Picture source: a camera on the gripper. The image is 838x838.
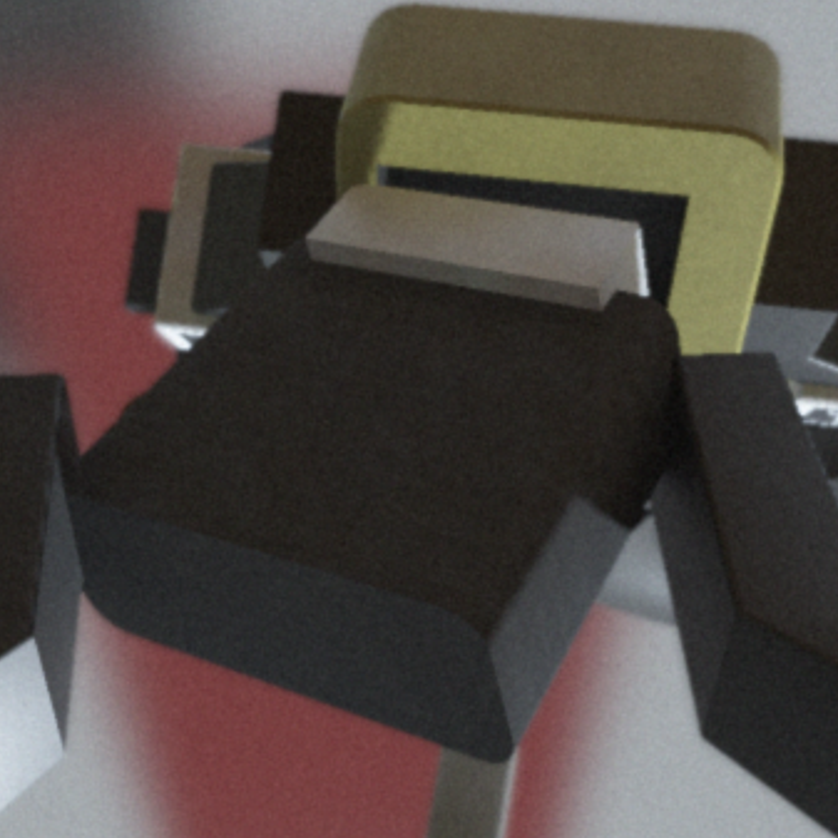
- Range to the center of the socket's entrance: 16.1 cm
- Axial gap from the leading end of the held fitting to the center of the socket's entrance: 8.0 mm
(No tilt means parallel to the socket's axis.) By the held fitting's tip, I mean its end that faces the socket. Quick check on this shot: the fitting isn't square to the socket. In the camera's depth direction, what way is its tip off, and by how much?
Toward the camera, 2°
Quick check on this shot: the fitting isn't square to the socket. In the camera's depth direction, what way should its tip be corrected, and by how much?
Away from the camera, 2°
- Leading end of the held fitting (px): (513, 292)
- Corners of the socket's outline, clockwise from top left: (377, 164), (690, 195), (658, 361), (376, 329)
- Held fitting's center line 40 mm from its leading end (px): (290, 587)
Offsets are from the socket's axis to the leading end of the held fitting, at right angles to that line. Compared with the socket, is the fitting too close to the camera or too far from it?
Too close
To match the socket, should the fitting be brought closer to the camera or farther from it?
Farther
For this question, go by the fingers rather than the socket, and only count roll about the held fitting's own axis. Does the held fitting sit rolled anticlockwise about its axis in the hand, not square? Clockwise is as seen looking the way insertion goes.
Yes
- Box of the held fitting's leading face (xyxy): [367, 183, 661, 401]
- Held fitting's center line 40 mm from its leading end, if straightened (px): (460, 632)
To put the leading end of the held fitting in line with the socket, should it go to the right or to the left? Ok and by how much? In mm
Right, 0.5 mm
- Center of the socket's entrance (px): (523, 266)
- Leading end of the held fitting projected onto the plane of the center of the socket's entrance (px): (521, 237)
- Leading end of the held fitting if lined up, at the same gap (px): (514, 321)
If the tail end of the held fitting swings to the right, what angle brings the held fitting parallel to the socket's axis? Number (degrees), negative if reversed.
+21
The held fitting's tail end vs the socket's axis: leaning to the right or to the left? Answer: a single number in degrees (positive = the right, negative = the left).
-21
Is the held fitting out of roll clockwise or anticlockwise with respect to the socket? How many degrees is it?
Anticlockwise, 14 degrees
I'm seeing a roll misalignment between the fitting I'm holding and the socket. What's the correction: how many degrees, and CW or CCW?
14° CW
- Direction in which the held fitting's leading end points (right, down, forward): [0.52, -0.65, 0.55]
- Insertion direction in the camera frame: [0.18, -0.73, 0.66]
